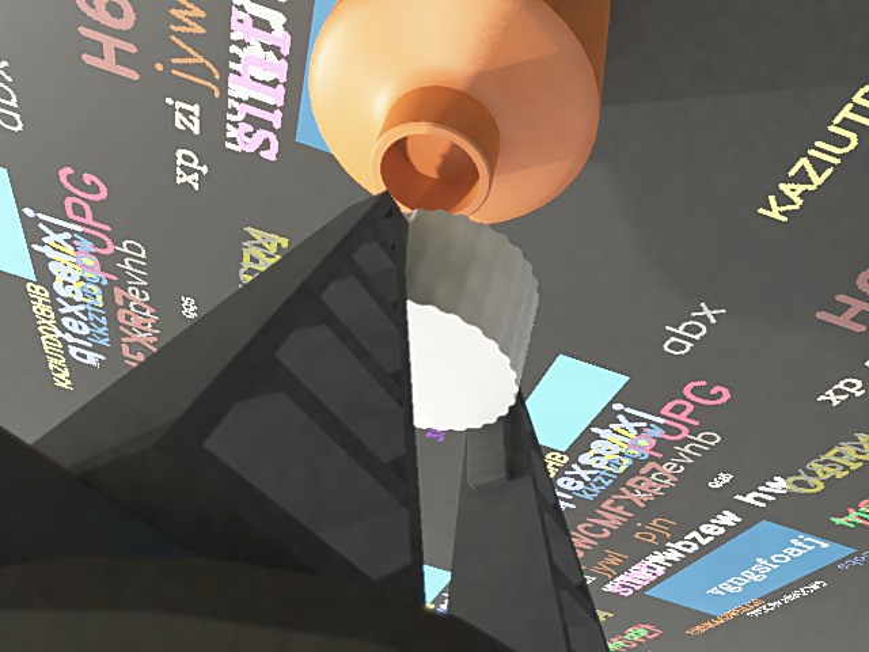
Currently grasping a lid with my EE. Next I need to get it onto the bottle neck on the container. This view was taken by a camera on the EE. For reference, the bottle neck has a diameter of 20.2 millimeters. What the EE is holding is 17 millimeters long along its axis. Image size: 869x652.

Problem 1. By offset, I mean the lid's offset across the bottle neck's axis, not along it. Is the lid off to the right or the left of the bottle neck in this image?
The right

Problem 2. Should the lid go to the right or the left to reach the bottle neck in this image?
The left

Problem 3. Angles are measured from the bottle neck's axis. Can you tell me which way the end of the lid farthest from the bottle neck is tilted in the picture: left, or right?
Left

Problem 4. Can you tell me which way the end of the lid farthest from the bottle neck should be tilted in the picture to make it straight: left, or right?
Right

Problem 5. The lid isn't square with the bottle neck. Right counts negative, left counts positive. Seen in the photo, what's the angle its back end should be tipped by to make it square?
-3°

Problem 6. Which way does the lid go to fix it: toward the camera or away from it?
Toward the camera, 2.0 mm.

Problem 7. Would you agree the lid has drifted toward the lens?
No

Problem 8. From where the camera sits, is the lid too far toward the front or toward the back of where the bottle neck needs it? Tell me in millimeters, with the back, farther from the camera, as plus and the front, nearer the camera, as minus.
+2.0 mm
